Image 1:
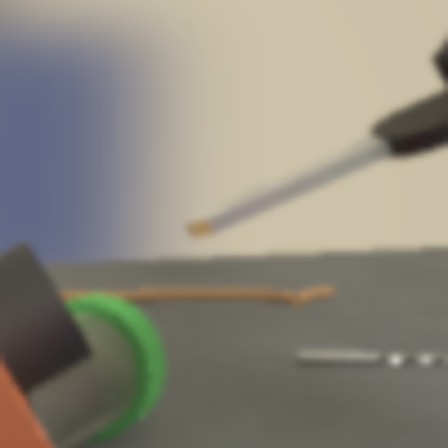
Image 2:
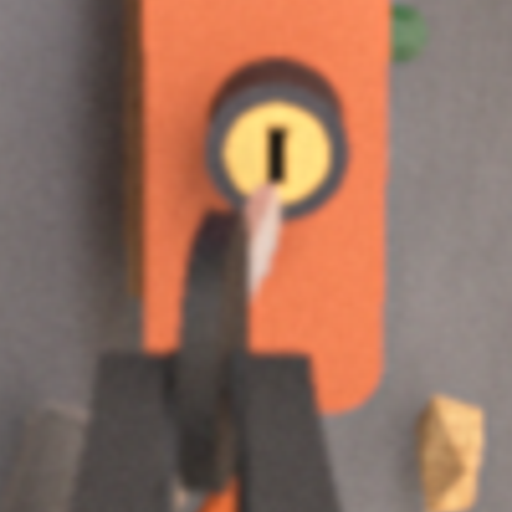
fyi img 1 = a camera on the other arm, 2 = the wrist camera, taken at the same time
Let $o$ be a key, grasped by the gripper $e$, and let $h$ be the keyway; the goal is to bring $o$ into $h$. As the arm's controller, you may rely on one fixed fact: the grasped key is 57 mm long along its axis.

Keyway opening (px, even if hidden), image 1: (58, 297)
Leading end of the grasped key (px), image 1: (188, 229)
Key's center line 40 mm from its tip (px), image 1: (420, 127)
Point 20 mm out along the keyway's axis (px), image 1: (169, 230)
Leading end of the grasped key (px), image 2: (268, 210)
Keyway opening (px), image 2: (277, 154)
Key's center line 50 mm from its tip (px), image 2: (208, 368)
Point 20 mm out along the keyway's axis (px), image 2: (278, 212)
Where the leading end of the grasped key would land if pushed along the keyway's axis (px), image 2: (268, 145)
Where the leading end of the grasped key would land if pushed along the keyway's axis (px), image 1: (63, 305)
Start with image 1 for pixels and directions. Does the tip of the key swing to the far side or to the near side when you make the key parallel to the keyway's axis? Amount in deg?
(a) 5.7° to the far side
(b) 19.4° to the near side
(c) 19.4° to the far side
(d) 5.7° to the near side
d
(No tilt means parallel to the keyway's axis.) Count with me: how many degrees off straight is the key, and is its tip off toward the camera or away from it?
5.7 degrees, away from the camera.
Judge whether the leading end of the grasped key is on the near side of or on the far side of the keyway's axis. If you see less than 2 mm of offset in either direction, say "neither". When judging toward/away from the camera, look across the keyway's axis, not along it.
neither
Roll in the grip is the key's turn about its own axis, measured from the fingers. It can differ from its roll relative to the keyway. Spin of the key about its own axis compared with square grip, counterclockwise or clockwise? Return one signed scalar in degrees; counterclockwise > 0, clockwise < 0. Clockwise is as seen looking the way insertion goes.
-0.7
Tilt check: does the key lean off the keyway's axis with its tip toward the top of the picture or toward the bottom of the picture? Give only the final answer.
Up
